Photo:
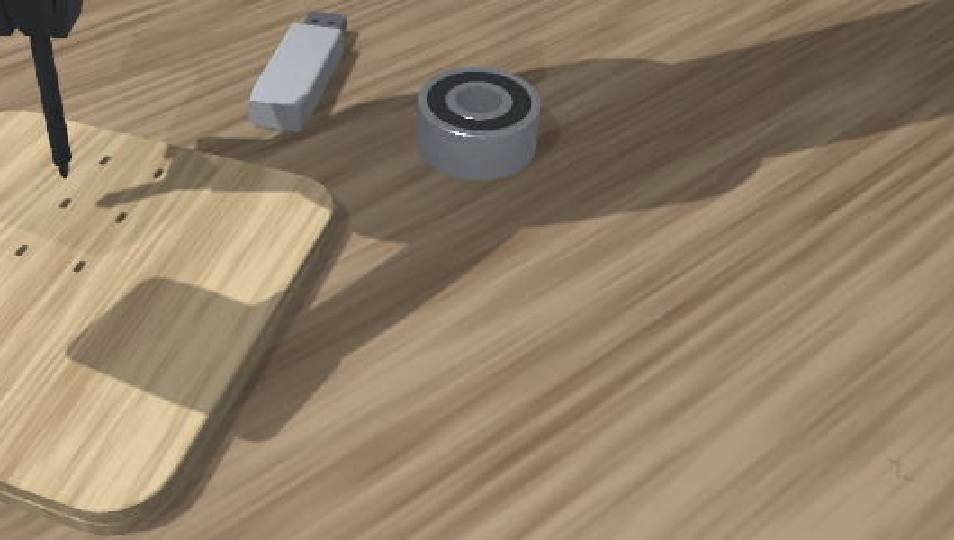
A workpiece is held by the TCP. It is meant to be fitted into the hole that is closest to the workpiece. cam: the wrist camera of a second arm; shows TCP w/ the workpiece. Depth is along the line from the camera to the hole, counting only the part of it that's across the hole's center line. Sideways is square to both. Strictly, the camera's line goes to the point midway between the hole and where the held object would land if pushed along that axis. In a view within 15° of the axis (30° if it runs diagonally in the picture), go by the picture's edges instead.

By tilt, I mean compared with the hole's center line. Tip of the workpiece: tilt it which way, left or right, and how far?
3° to the right

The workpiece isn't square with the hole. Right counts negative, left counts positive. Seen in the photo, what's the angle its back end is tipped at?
-3°

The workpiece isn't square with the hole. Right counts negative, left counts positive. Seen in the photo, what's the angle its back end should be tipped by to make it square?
3°

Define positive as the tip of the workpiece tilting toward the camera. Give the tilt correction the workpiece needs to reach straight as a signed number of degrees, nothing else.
-5

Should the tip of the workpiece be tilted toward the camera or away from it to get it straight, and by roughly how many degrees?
Away from the camera, 5°

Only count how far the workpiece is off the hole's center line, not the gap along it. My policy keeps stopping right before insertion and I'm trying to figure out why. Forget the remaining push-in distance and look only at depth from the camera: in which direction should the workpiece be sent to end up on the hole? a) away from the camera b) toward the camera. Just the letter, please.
a

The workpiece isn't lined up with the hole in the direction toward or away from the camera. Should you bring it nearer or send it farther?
Farther

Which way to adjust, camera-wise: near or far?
Far.

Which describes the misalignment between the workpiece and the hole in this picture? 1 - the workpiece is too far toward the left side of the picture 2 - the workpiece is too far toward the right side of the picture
2

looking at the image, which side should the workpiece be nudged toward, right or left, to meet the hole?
left

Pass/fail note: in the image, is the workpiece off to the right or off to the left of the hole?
Off to the right
